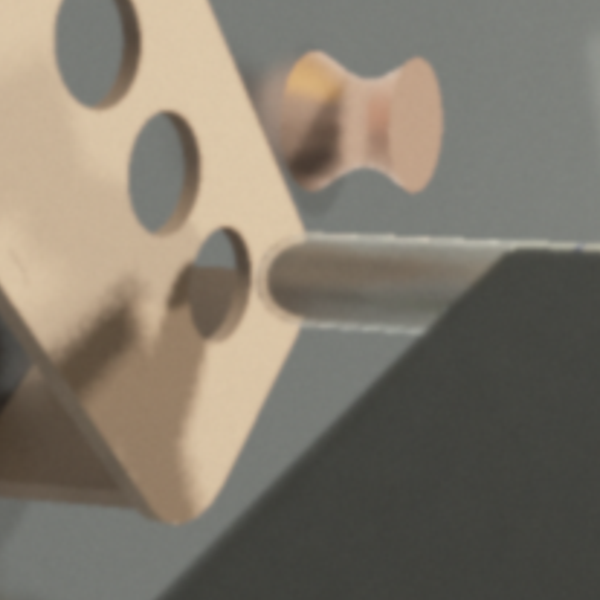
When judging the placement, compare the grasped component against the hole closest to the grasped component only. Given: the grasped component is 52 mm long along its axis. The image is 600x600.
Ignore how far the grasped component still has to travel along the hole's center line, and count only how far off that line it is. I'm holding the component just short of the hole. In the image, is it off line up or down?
up

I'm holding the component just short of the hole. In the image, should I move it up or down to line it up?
down

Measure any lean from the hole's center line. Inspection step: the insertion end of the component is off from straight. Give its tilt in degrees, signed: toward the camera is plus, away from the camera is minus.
-9°

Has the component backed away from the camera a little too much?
No

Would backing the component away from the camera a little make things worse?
No

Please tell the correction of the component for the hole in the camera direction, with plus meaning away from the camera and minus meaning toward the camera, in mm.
+5 mm
